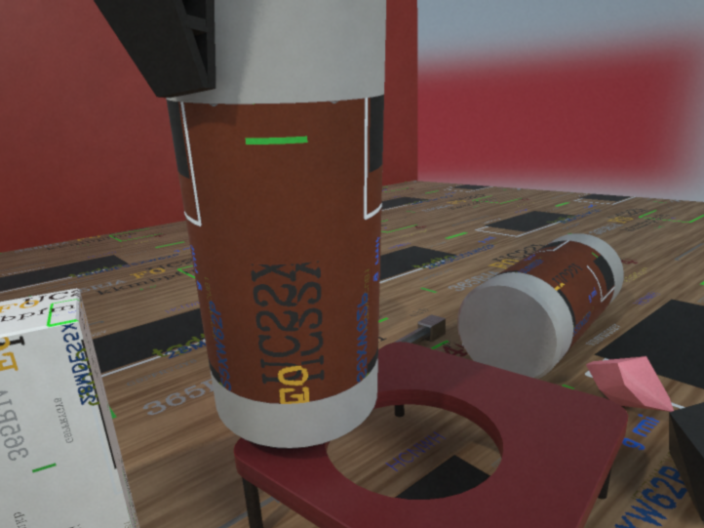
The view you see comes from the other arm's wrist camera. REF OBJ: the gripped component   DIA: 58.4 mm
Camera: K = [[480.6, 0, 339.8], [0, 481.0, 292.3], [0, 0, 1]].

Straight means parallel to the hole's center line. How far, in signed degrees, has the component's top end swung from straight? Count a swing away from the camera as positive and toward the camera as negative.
-6°
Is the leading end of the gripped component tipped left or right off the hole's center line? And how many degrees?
left, 2°
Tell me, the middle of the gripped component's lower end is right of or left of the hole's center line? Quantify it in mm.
left, 39.7 mm
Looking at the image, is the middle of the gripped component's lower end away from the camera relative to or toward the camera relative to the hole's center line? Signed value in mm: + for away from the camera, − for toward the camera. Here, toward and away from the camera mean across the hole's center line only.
+14.9
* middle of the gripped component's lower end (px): (297, 394)
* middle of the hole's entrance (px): (411, 435)
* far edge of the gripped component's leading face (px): (302, 353)
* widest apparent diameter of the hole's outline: 179 px
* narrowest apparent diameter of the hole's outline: 110 px
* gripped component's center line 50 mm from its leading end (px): (289, 269)
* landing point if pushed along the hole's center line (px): (299, 416)
